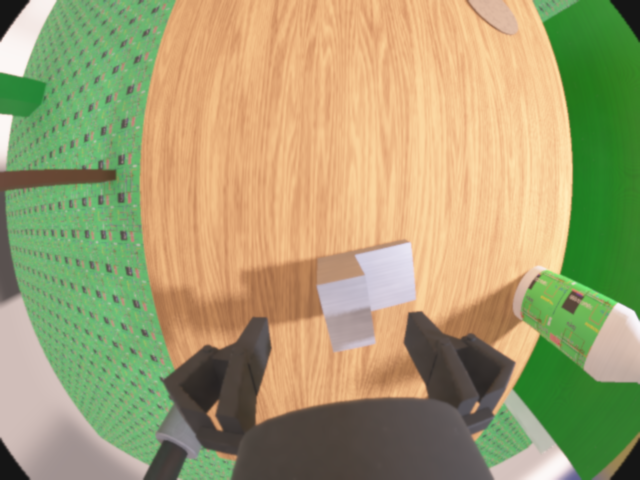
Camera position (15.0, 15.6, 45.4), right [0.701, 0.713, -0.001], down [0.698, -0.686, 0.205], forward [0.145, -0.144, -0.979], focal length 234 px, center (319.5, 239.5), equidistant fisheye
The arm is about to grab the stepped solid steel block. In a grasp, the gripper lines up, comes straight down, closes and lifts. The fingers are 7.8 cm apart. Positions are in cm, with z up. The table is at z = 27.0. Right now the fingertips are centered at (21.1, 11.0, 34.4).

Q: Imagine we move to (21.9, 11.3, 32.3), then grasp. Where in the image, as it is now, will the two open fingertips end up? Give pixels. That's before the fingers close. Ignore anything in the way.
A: (287, 319) and (405, 314)

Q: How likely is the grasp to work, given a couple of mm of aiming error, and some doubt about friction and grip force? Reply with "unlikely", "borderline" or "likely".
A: borderline
